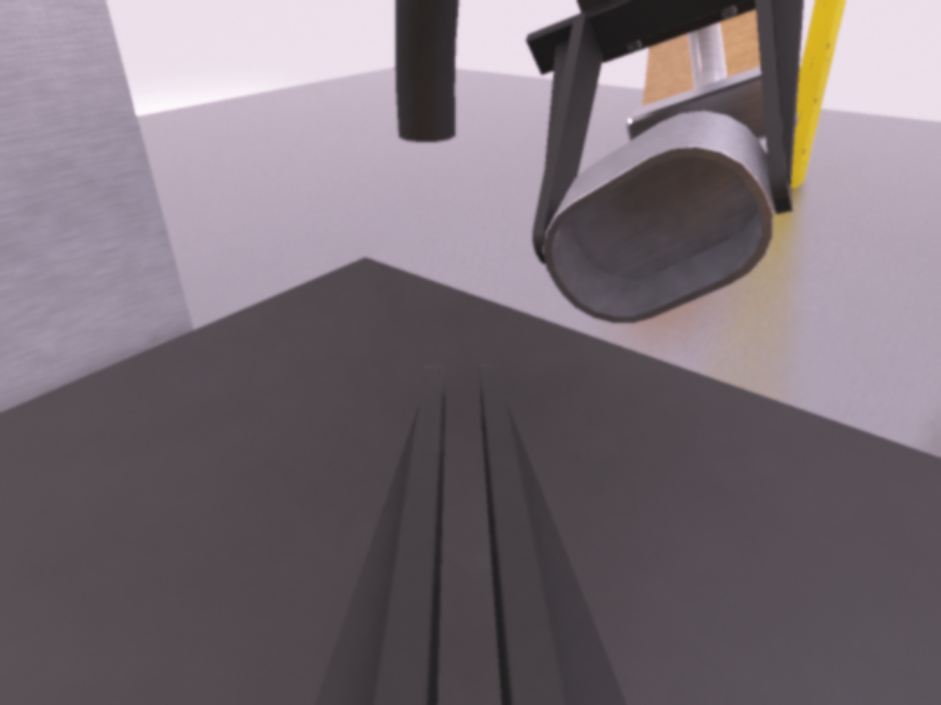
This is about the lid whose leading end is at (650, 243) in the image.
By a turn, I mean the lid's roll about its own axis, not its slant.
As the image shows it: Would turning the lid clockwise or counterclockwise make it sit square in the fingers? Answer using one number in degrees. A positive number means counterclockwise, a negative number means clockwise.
-16.0
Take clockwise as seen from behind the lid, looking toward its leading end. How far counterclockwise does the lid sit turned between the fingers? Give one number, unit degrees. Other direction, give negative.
-16.0
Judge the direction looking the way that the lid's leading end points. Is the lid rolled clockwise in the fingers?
yes
